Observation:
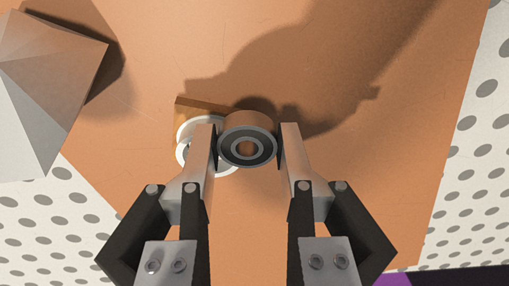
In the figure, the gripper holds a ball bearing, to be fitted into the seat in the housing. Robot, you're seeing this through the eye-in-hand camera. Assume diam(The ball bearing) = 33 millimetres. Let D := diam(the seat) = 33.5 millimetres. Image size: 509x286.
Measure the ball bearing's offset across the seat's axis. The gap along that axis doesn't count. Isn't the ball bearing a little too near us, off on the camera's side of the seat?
Yes
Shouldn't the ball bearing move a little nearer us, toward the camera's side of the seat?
No
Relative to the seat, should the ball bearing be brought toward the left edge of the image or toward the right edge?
It should be brought toward the left edge.
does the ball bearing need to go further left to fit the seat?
yes
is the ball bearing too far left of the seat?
no
